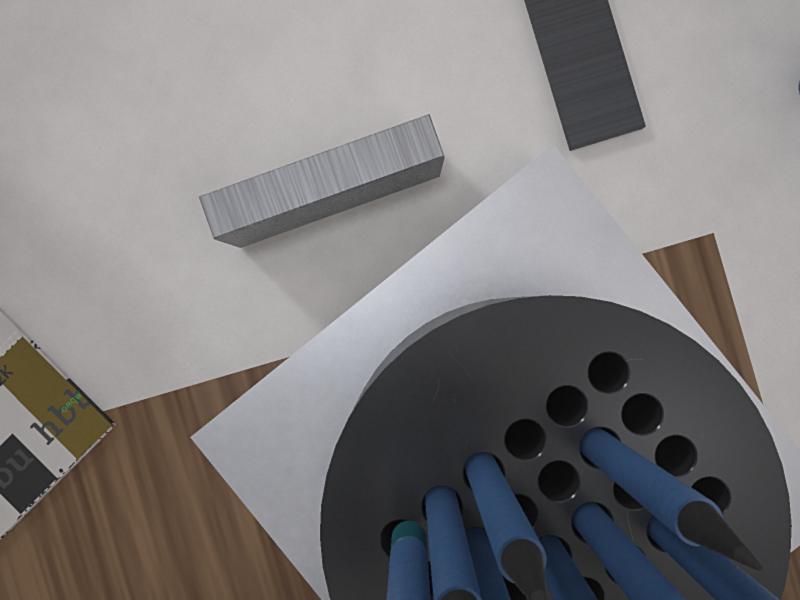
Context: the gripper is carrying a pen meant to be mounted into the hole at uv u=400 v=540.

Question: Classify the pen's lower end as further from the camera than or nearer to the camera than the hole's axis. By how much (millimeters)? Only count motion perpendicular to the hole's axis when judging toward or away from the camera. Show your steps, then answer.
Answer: Leading end at (409, 536), hole at (400, 540)
Gap along the axis ≈ 9.9 mm
Pushed straight in, it lands at (409, 522)
Its miss has a component of 17.6 px nearer to the camera
Scale that way ≈ 3.42 px/mm
Offset = 17.6 / 3.42 = 5.1 mm
So: nearer, 5.1 mm
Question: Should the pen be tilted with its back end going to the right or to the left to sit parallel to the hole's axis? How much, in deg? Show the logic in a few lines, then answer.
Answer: Leading end at (409, 536)
20 mm back along its center line: (408, 571)
If it were straight, that would be at (409, 570)
The difference has a component of 0.4 px to the left
At about 4.18 px/mm, that's 0.4 / 4.18 = 0.1 mm
Its back end leans asin(0.1 / 20) = 0° that way
So: 0°
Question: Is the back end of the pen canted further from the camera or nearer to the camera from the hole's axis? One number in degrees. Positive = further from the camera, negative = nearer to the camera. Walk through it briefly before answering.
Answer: If it were straight, the pen would be seen about 22° from end-on
It's seen about 23° from end-on
Its back end leans 23 - 22 = 1° further from the camera, so its leading end points nearer to the camera
So: 1
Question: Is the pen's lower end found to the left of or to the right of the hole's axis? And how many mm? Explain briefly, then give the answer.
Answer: Leading end at (409, 536), hole at (400, 540)
Gap along the axis ≈ 9.9 mm
Pushed straight in, it lands at (409, 522)
Its miss has a component of 8.3 px to the right
Scale that way ≈ 3.43 px/mm
Offset = 8.3 / 3.43 = 2.4 mm
So: right, 2.4 mm
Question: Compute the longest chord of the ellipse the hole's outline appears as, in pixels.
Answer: 40 px
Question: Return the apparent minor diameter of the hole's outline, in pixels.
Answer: 40 px
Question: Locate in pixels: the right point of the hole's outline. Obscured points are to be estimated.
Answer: (420, 540)
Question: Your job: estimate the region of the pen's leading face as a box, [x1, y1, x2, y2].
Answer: [395, 523, 422, 550]
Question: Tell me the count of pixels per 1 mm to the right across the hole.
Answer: 3.4
